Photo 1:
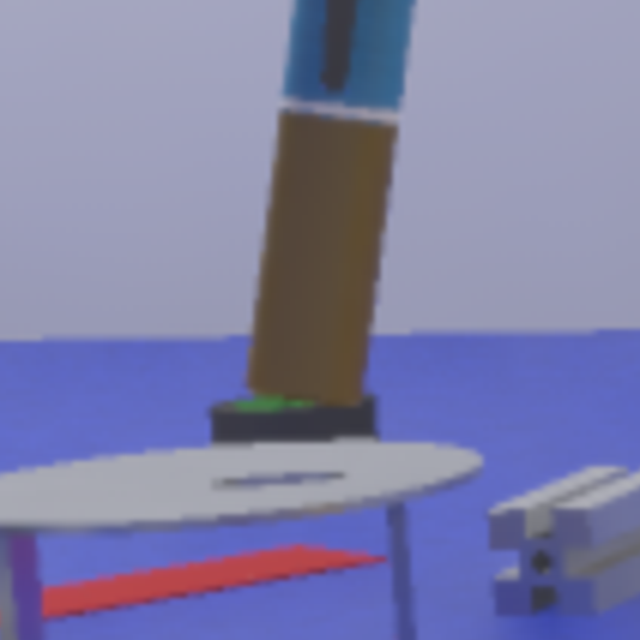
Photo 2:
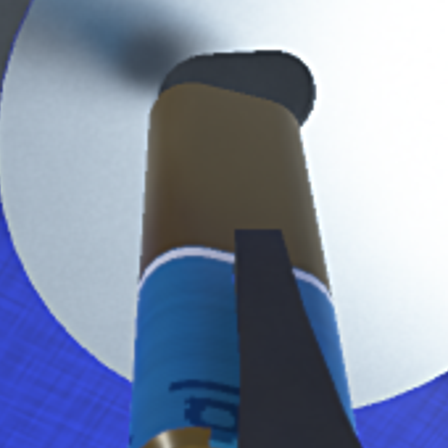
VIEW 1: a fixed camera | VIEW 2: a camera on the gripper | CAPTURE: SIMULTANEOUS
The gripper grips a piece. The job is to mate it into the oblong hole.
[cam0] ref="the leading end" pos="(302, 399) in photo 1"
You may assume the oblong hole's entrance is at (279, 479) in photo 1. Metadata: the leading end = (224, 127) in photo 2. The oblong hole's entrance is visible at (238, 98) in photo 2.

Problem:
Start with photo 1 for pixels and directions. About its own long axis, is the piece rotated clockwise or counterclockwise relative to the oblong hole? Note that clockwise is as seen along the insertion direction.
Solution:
Clockwise
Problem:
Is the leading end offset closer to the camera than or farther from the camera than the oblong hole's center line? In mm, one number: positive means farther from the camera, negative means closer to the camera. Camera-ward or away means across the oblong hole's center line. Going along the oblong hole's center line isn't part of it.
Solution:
-1.2
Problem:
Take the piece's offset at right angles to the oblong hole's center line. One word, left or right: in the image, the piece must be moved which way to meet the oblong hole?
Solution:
left
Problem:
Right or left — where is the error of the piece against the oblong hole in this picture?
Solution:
Right
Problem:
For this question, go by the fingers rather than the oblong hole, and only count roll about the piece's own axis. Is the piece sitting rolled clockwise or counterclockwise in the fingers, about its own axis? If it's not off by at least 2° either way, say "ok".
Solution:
Clockwise
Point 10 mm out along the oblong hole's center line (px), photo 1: (274, 418)
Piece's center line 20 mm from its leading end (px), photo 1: (318, 277)
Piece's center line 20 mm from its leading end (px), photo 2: (229, 193)
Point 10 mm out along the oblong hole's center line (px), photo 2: (256, 124)
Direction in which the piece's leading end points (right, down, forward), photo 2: [0.03, -0.54, 0.84]
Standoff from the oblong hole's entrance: 12.9 mm
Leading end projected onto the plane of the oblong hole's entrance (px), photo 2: (202, 93)
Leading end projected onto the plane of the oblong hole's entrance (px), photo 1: (309, 478)
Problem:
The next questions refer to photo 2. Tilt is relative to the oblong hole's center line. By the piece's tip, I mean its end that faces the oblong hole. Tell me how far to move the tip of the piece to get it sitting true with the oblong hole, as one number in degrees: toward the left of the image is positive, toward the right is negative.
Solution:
12°
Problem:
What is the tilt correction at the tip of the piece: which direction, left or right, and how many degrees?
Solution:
Left, 12°
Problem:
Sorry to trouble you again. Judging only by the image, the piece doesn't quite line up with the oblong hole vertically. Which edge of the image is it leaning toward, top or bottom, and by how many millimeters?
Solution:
Top, 1.0 mm
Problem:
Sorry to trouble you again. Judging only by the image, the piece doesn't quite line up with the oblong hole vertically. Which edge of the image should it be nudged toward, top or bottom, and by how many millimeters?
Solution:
Bottom, 1.0 mm
